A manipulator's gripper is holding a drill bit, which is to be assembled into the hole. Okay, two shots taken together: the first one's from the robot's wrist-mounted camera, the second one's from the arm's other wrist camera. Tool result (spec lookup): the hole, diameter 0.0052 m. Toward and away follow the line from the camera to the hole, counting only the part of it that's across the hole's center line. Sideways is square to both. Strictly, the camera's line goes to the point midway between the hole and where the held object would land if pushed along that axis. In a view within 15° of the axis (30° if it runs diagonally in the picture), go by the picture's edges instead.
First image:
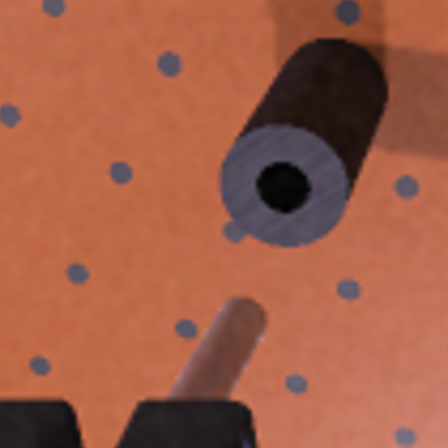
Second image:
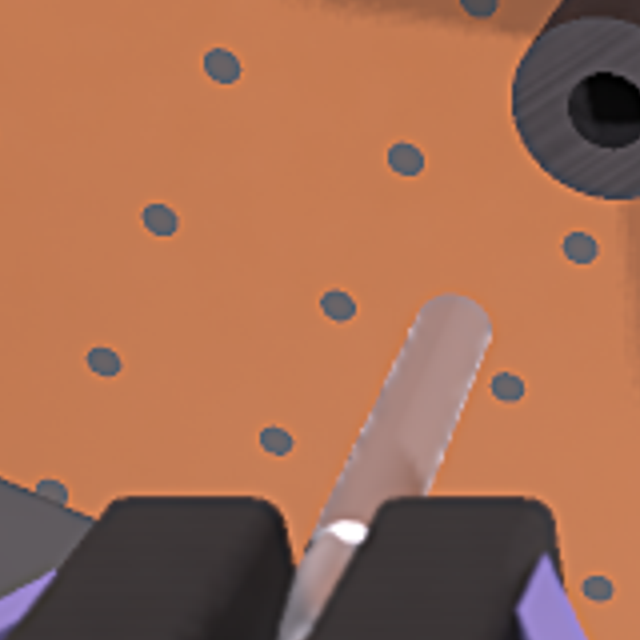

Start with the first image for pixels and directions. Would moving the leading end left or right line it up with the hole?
left

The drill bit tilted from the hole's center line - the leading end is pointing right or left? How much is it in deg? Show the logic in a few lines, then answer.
Leading end at (244, 315)
10 mm back along its center line: (205, 385)
If it were straight, that would be at (213, 385)
The difference has a component of 7.8 px left
At about 14.35 px/mm, that's 7.8 / 14.35 = 0.5 mm
Its back end leans asin(0.5 / 10) = 3° that way, so its leading end points right
=> right, 3°

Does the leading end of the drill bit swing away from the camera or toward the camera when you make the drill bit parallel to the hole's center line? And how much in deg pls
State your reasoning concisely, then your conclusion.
Leading end at (244, 315)
10 mm back along its center line: (205, 385)
If it were straight, that would be at (213, 385)
The difference has a component of 3.8 px away from the camera
At about 11.86 px/mm, that's 3.8 / 11.86 = 0.3 mm
Its back end leans asin(0.3 / 10) = 2° that way, so its leading end points toward the camera
=> away, 2°

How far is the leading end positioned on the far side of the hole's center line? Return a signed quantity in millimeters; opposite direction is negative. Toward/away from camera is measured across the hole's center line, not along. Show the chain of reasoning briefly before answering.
The first image: leading end at (244, 315), hole at (283, 187)
The second image: leading end at (455, 323), hole at (608, 111)
Let g be the gap along the axis, d the offset away from the first image's camera, and s the offset to the right in the first image
s ≈ 1.7 mm
In the first image it looks 9.9 mm out along the axis: 0.44 g + 0.9 d - 0.01 s = 9.9
In the second image it looks 13.6 mm out along the axis: 0.41 g - 0.91 d + 0.04 s = 13.6
Solving: g = 27.6 mm, d = -2.5 mm
=> -2.5
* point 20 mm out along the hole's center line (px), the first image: (234, 286)
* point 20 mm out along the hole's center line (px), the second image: (537, 241)
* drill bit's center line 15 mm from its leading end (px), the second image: (389, 472)
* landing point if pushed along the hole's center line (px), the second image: (568, 130)
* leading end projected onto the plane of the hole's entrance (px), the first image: (311, 173)

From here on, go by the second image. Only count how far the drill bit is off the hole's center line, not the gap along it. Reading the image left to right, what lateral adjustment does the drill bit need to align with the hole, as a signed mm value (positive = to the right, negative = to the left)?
+1.6 mm

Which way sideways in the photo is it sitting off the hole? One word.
left

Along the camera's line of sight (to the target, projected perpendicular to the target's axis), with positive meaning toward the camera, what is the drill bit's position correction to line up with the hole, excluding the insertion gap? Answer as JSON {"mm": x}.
{"mm": 2.6}

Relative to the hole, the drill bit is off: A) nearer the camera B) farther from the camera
B
